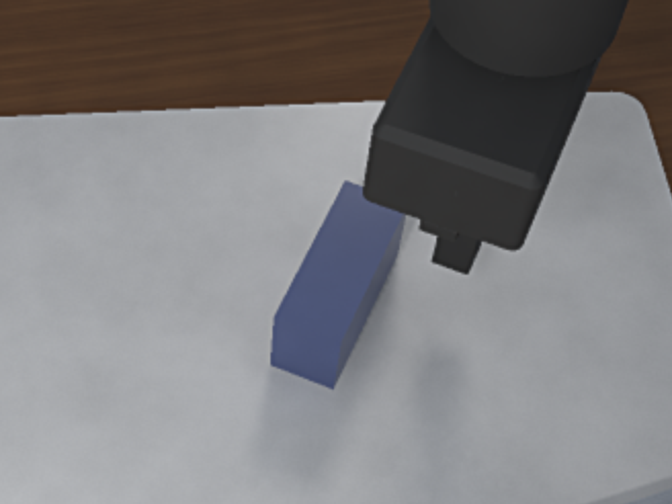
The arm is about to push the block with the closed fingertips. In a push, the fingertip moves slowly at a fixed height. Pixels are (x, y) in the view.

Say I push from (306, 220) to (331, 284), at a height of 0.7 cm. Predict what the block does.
It slides, and turns clockwise by about 10° (seen from above).
